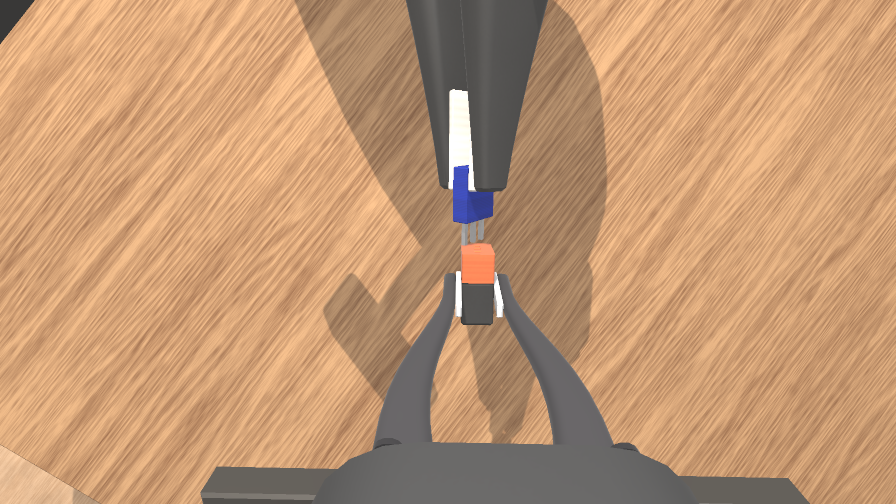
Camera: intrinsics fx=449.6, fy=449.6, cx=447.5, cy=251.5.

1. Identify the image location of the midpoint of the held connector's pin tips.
(472, 241)
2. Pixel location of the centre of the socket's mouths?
(477, 248)
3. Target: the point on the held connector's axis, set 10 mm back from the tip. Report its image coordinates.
(473, 215)
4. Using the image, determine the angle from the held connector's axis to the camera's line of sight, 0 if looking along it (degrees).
74°
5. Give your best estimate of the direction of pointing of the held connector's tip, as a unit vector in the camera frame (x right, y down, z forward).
[-0.01, 0.96, 0.29]
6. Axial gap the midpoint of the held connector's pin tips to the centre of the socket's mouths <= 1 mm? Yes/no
Yes
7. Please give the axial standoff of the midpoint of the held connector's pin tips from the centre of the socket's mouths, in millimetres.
0.7 mm
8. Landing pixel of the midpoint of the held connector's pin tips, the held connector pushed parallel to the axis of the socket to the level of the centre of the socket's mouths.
(472, 243)
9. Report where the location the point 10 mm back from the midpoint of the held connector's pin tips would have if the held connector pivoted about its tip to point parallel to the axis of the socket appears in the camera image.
(473, 214)
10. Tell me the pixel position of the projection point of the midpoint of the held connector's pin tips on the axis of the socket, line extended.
(477, 246)
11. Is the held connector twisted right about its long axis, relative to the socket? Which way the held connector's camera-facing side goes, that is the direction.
No
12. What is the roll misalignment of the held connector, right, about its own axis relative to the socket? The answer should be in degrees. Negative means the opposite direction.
-38
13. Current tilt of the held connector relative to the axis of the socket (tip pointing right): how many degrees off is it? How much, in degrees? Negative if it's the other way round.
0
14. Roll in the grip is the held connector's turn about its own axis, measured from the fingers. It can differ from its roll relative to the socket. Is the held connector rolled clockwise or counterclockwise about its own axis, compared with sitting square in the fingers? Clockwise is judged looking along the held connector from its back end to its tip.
Counterclockwise
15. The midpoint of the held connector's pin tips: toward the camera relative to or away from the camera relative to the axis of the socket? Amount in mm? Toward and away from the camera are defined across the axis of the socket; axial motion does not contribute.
Away, 9.7 mm
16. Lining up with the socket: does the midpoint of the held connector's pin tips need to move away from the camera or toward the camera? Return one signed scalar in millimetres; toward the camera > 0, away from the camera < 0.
9.7
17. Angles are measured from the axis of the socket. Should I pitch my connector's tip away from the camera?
No.
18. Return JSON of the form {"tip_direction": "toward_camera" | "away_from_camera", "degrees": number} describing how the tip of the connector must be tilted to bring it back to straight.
{"tip_direction": "toward_camera", "degrees": 6}
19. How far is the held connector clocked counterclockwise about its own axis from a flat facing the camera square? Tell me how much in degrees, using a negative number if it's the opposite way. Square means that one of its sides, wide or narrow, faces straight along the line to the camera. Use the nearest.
-35
